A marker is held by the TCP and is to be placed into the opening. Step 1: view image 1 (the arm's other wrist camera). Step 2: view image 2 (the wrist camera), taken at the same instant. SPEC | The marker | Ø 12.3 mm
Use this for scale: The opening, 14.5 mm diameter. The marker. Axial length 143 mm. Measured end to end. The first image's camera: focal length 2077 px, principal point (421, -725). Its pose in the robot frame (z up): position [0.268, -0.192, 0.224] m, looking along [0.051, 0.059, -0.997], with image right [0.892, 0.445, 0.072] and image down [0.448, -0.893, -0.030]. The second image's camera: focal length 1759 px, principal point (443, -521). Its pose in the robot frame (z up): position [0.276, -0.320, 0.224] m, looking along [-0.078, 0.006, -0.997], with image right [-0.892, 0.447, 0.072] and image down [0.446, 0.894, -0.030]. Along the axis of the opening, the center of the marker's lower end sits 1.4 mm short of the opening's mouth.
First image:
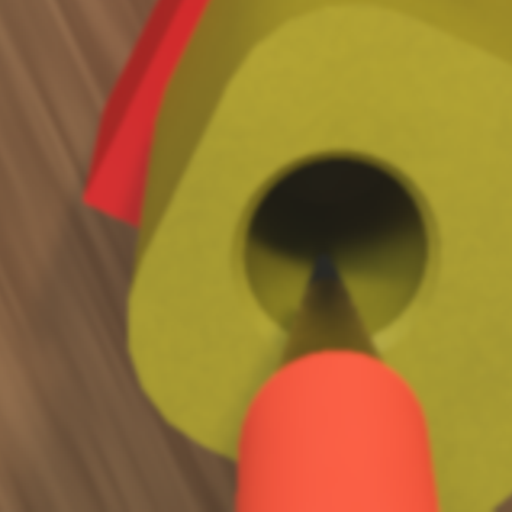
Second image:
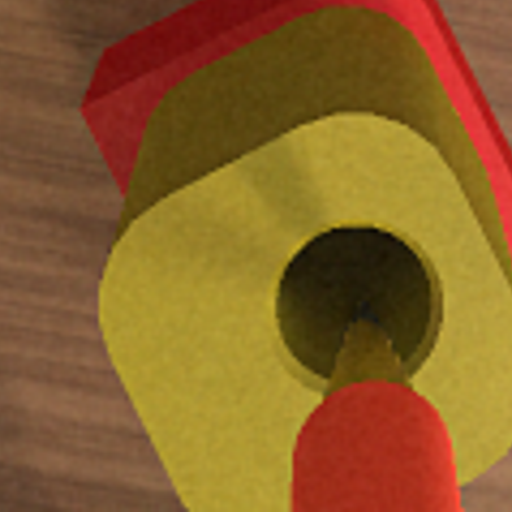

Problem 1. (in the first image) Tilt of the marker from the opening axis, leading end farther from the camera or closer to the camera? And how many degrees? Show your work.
If it were straight, the marker would be seen about 24° from end-on
It's seen about 24° from end-on
Its back end leans 24 - 24 = 0°
So: 0°
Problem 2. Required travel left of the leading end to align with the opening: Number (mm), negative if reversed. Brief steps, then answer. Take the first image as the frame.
Leading end at (323, 262), opening at (336, 256)
Gap along the axis ≈ 1.4 mm
Pushed straight in, it lands at (323, 254)
Its miss has a component of 13.1 px left
Scale that way ≈ 12.89 px/mm
Offset = 13.1 / 12.89 = 1.0 mm
So: -1.0
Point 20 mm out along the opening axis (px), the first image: (345, 386)
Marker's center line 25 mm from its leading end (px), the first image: (333, 433)
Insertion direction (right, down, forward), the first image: [-0.07, 0.03, 1.00]
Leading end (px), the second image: (363, 307)
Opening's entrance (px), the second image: (354, 308)
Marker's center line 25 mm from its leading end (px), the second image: (372, 449)
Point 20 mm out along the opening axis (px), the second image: (359, 418)
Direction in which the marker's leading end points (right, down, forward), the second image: [-0.07, 0.03, 1.00]
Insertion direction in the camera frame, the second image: [-0.07, 0.03, 1.00]
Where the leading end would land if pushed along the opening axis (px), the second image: (362, 300)
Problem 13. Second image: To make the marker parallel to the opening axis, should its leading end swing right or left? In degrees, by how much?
0°
